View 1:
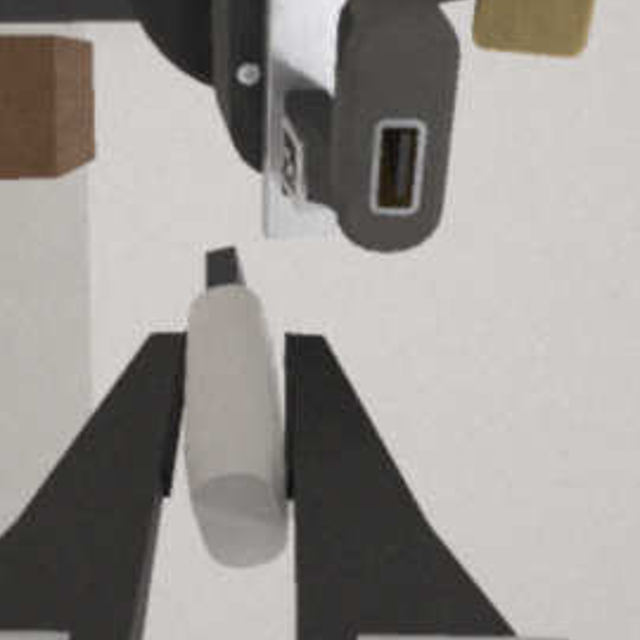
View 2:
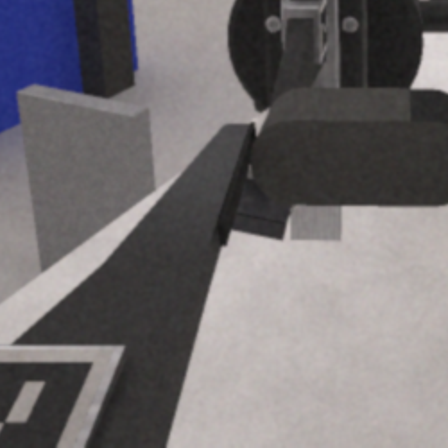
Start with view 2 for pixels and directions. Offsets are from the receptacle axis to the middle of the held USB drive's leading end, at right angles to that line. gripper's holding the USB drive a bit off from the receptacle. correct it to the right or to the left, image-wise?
to the right
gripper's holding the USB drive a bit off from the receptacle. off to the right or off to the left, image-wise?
to the left
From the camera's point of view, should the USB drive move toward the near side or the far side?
Toward the near side.
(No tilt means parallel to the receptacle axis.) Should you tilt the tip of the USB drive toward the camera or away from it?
toward
